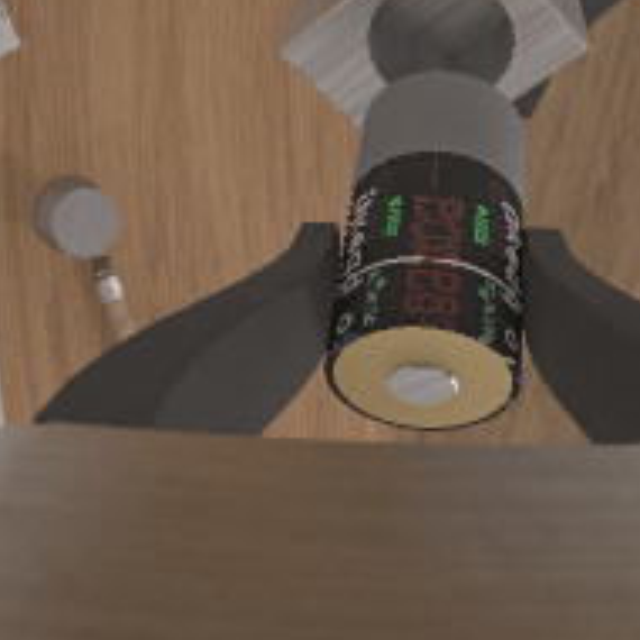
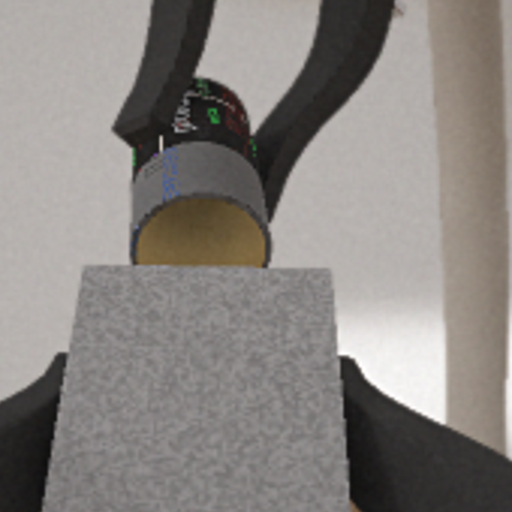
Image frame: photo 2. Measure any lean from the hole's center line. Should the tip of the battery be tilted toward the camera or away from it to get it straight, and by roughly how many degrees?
Away from the camera, 8°
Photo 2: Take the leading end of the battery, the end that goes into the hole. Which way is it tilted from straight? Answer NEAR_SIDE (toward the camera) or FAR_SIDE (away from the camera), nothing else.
NEAR_SIDE
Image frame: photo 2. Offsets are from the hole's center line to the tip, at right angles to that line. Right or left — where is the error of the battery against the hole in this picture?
Left
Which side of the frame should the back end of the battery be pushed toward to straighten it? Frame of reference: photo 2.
Right
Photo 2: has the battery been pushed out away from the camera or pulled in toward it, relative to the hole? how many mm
pushed out away from the camera, 2.1 mm
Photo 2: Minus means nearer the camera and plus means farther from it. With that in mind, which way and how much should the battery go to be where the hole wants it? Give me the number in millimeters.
-2.1 mm
